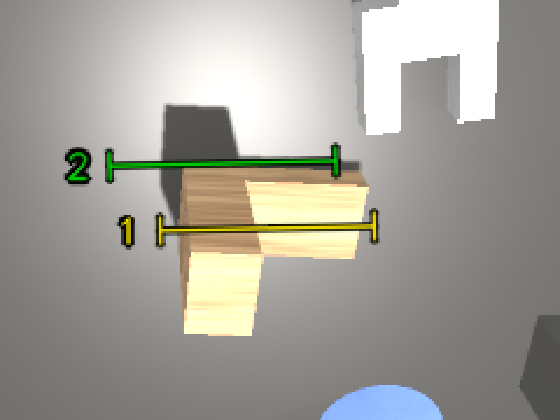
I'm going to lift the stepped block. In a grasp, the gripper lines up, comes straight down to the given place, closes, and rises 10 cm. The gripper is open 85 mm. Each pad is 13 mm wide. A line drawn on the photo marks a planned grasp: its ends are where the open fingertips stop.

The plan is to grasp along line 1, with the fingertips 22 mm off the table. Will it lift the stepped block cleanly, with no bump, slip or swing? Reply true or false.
true
